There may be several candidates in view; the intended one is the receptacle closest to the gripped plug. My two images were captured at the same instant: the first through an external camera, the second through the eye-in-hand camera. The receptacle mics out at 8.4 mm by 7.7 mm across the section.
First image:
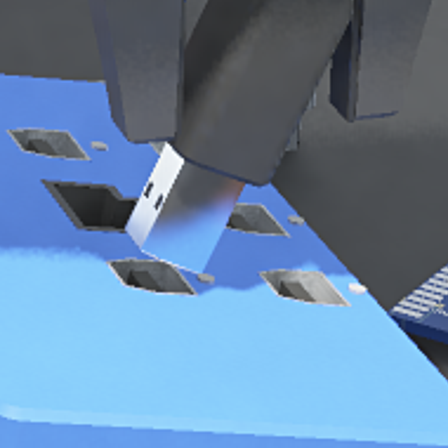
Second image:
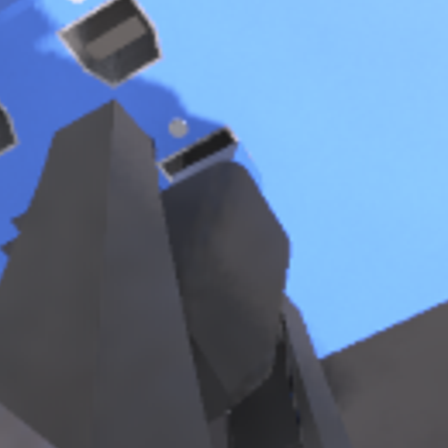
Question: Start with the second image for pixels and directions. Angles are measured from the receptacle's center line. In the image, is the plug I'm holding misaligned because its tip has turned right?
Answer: Yes

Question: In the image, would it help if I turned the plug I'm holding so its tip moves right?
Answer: No

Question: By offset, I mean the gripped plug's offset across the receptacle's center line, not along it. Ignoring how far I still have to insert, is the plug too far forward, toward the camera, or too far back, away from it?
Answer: It's too far forward.

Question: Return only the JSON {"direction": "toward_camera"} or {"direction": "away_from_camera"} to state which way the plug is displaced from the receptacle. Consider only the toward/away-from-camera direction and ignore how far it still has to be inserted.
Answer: {"direction": "toward_camera"}

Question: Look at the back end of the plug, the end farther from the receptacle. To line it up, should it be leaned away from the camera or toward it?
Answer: Away

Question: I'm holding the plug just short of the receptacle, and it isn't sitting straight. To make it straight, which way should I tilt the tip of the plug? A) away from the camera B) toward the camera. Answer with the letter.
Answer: B

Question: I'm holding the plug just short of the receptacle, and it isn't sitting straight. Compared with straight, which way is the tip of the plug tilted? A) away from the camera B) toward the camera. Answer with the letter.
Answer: A

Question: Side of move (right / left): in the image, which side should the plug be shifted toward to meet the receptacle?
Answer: Left

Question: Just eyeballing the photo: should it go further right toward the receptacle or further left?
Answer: It should go further left.

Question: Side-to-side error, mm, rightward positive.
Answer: 1.3 mm
